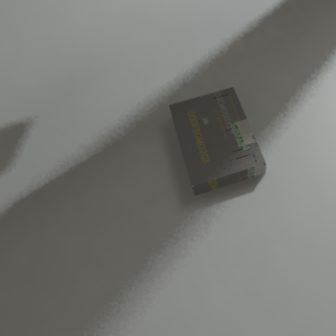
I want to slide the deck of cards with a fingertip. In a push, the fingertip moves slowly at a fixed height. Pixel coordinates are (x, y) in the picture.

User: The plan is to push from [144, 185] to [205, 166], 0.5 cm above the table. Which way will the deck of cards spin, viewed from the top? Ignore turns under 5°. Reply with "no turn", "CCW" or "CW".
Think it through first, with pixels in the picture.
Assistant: In the picture, it goes mostly right.
The center of mass is at [215, 137].
The push's line passes below the center of mass.
Pushing right, below the center of mass, turns it counterclockwise.
Answer: CCW
